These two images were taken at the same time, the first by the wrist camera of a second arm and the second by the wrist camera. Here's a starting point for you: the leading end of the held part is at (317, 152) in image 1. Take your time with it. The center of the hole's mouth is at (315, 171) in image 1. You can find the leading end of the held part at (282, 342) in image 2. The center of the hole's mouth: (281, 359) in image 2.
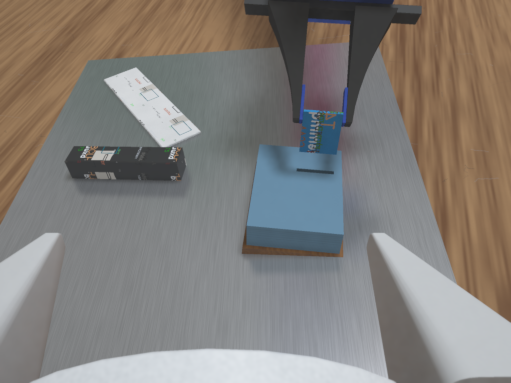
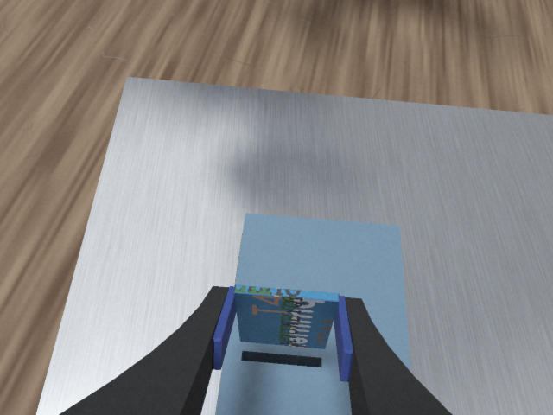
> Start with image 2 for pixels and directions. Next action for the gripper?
It's lined up and straight, so slide it straight in.
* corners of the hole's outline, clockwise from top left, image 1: (296, 168), (333, 171), (333, 174), (296, 171)
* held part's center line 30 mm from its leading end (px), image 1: (323, 114)
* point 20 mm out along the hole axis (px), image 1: (318, 148)
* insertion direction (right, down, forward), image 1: [-0.01, 0.71, 0.70]
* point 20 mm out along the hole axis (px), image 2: (283, 335)
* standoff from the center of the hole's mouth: 16.2 mm
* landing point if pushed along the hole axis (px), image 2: (281, 360)
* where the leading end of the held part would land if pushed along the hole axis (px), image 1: (315, 170)
